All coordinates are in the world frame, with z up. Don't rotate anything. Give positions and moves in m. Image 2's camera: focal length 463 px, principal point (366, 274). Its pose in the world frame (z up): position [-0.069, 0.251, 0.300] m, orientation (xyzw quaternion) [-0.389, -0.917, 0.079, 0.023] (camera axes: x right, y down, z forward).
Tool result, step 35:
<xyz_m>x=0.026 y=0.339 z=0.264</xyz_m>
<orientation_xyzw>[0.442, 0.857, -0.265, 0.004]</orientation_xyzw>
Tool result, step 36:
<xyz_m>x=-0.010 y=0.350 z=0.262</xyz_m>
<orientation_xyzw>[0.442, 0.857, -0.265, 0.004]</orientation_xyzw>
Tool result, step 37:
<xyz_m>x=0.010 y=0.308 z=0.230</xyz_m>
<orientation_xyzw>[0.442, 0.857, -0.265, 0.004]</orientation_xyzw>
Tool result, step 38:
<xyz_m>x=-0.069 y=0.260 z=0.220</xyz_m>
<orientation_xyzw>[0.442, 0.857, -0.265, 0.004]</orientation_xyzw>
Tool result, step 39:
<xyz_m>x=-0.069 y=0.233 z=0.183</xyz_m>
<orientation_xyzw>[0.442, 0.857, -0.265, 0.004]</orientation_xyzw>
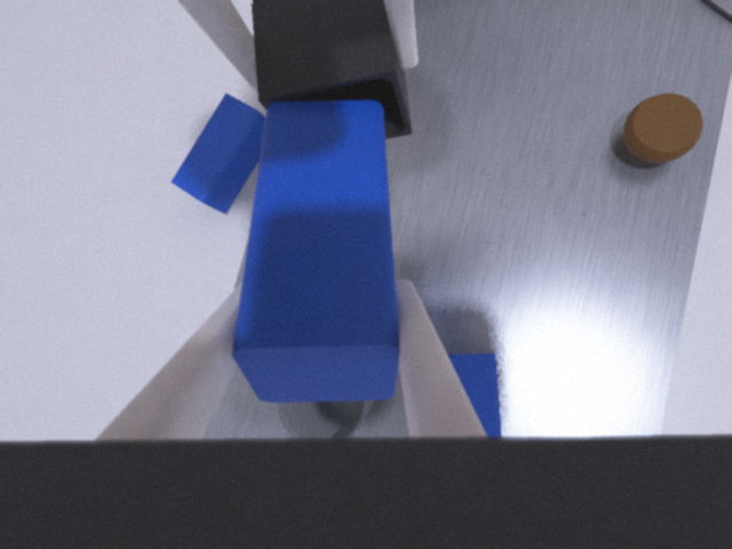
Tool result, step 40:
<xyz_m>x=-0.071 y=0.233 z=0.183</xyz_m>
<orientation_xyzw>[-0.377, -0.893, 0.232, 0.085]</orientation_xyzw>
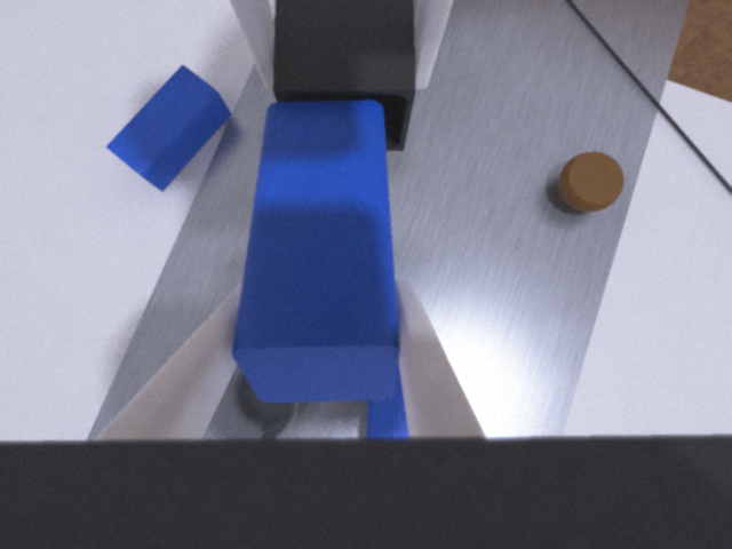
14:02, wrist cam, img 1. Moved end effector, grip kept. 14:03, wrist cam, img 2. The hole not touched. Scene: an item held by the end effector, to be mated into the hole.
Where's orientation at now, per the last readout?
[-0.377, -0.893, 0.232, 0.085]
